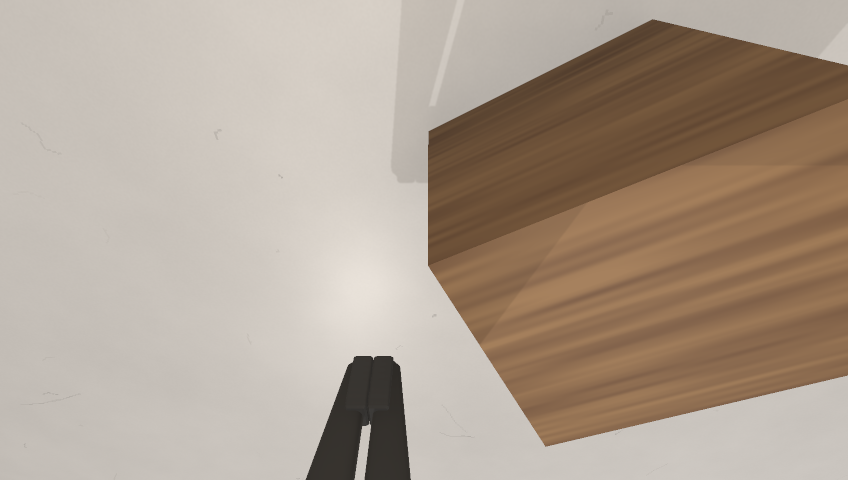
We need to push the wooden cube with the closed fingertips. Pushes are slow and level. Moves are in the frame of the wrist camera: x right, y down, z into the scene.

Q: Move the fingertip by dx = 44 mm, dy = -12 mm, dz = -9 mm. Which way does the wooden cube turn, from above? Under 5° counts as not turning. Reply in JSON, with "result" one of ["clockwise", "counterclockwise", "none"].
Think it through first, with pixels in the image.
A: The push goes from (374, 365) to (542, 330).
In the image, it goes mostly right.
The center of mass is at (599, 229). Projected to the push's height, it's at (617, 256).
The push's line passes below the center of mass.
Pushing right, below the center of mass, turns it counterclockwise.
Answer: {"result": "counterclockwise"}

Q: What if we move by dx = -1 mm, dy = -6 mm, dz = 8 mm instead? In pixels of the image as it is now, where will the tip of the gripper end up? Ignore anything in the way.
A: (373, 336)

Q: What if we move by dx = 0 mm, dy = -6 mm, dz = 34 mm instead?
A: (386, 319)

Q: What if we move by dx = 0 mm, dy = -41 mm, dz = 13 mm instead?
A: (379, 220)
